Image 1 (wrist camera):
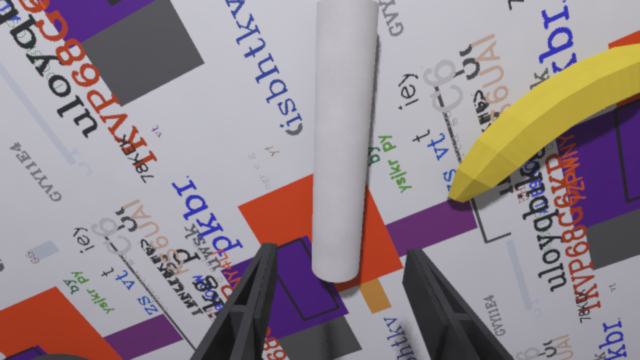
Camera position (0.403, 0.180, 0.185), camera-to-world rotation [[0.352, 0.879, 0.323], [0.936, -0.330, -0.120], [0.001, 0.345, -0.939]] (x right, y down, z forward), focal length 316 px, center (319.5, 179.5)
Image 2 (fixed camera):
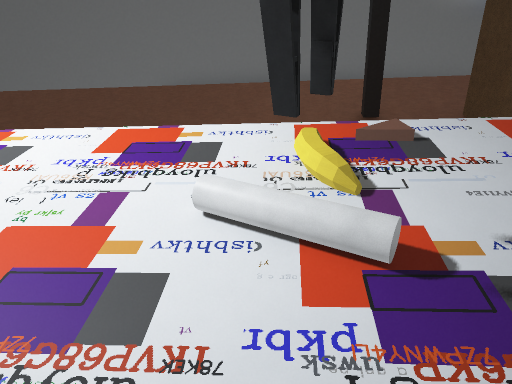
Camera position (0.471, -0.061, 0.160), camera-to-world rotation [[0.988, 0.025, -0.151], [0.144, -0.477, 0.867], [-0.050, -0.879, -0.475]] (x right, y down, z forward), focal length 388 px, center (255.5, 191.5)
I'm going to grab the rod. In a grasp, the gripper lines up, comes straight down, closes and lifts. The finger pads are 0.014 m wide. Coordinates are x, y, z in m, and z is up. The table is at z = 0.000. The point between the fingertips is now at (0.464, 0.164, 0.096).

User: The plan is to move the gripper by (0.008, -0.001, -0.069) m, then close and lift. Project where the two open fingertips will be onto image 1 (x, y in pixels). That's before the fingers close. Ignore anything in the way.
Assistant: (298, 198) and (375, 201)

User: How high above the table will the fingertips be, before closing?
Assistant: 0.027 m

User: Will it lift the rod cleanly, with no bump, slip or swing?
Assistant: No.

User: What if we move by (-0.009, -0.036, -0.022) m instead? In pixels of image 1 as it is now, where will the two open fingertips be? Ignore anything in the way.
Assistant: (192, 236) and (298, 240)

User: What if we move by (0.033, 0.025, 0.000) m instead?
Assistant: (379, 314) and (496, 318)

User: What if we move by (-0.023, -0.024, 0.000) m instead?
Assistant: (180, 226) and (313, 232)

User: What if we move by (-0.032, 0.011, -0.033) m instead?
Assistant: (281, 137) and (388, 142)

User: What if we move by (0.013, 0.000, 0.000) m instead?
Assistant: (292, 291) and (414, 295)

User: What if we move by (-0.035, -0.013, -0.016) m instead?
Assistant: (210, 165) and (331, 170)

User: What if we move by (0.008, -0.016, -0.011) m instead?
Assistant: (250, 273) and (361, 277)

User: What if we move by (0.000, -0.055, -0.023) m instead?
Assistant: (163, 268) and (264, 272)
